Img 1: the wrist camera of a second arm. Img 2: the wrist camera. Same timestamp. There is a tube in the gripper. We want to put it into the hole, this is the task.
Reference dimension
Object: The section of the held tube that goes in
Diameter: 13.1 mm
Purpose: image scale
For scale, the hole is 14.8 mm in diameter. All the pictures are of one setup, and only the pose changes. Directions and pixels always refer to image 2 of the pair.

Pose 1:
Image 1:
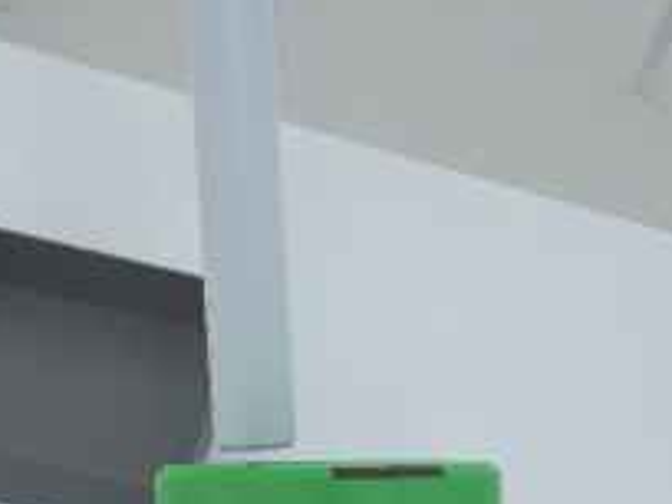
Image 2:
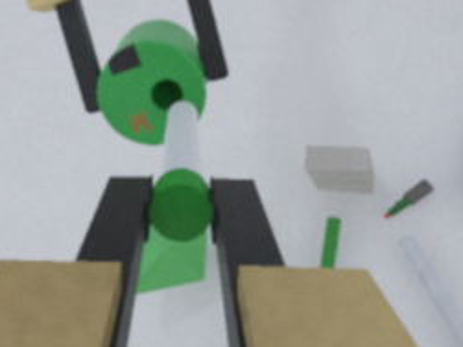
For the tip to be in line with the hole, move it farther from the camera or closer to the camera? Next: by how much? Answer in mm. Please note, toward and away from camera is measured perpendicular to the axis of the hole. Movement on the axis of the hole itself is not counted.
Closer, 8 mm
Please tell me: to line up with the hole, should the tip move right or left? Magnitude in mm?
Left, 8 mm
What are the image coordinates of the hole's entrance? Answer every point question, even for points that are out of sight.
[167, 95]

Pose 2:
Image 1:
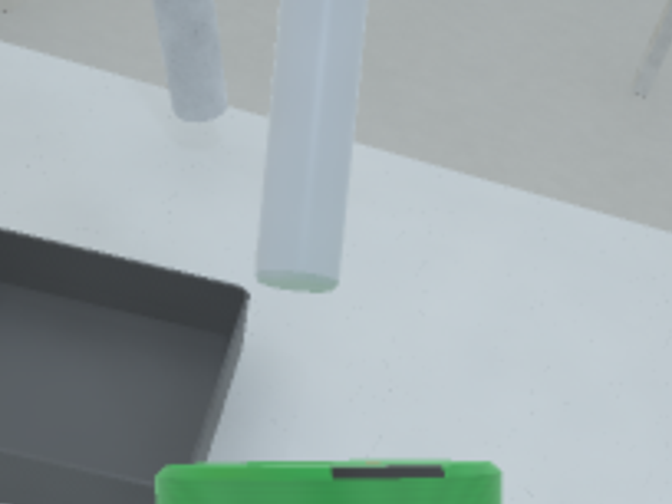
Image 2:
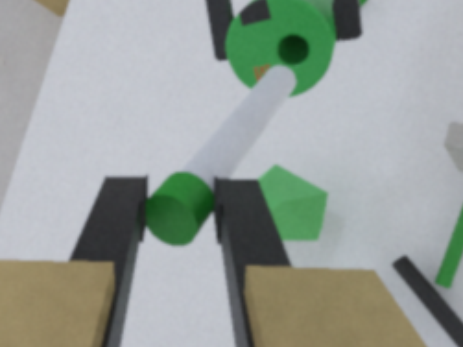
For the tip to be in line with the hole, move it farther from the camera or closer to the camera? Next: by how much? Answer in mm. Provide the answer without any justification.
Closer, 5 mm
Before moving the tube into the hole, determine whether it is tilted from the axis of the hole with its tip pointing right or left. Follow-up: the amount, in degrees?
Right, 6°
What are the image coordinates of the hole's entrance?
[292, 50]

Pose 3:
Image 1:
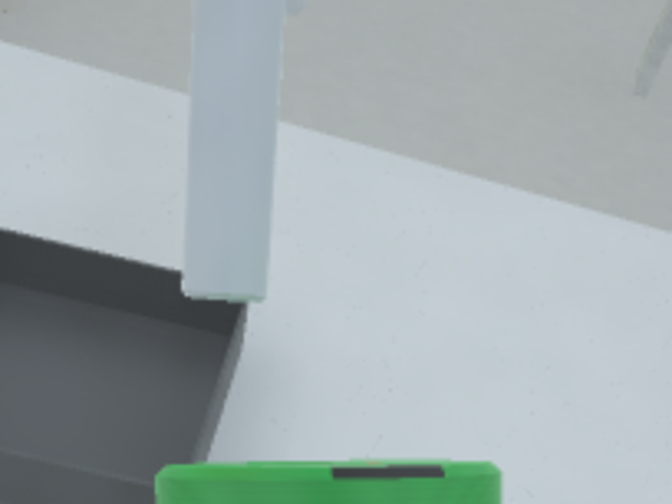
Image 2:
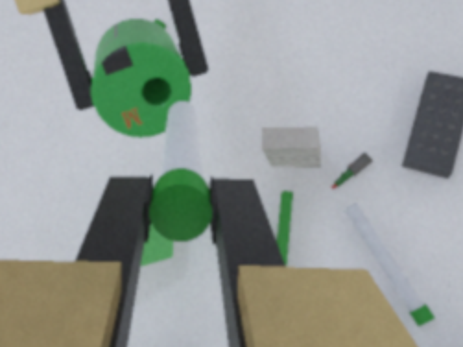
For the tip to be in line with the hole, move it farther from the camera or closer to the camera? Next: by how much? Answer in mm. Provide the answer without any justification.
Closer, 5 mm
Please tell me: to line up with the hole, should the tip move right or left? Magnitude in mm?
Left, 9 mm
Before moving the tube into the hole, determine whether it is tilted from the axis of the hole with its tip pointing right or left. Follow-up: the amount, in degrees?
Right, 5°
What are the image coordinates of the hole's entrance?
[156, 92]
